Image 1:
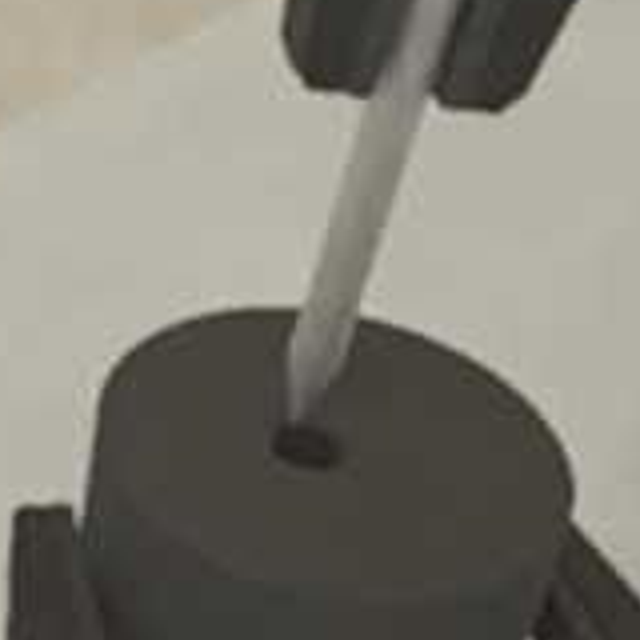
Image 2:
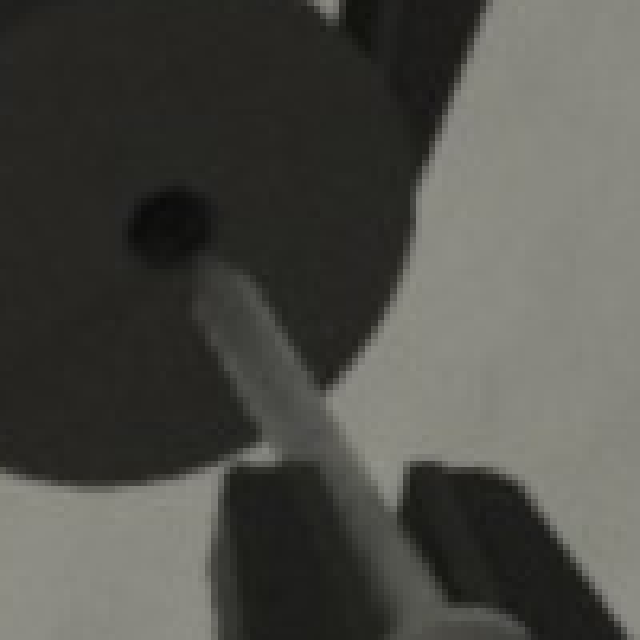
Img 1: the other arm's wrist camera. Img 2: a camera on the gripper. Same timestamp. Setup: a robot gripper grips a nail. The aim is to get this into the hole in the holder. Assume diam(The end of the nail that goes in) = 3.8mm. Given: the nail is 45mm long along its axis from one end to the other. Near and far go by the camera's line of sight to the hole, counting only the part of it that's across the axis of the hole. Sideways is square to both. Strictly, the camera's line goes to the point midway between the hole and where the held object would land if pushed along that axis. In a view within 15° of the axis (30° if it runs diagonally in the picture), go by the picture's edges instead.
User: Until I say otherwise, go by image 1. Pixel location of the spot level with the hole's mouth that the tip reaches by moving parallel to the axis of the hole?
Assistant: (291, 436)
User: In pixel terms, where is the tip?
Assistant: (295, 420)
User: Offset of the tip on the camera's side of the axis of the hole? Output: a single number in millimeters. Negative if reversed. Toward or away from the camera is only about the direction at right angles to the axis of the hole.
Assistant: 0
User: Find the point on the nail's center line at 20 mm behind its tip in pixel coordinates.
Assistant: (366, 194)
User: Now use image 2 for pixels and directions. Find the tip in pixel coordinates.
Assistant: (197, 254)
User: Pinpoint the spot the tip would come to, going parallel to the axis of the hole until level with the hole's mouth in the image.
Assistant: (188, 242)
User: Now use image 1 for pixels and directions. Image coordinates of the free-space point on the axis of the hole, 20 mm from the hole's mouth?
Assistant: (361, 221)
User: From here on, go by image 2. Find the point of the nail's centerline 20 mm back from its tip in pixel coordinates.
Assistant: (295, 420)
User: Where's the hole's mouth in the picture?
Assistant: (172, 232)
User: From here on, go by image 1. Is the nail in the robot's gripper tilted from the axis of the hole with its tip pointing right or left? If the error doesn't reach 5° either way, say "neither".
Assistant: neither
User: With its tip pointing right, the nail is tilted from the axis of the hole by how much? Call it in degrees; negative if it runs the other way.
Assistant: -4
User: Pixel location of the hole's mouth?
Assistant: (308, 443)
